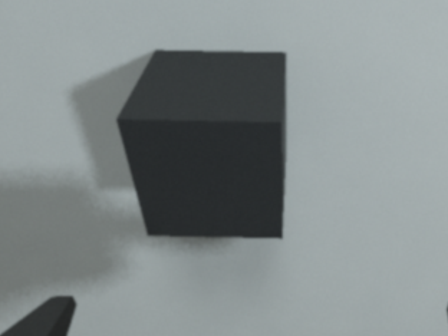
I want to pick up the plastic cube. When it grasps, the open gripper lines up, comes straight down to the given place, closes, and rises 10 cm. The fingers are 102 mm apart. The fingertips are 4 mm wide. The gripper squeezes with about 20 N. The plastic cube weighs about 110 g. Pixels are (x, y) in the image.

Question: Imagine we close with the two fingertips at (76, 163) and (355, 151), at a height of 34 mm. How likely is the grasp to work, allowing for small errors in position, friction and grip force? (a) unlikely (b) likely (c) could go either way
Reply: b
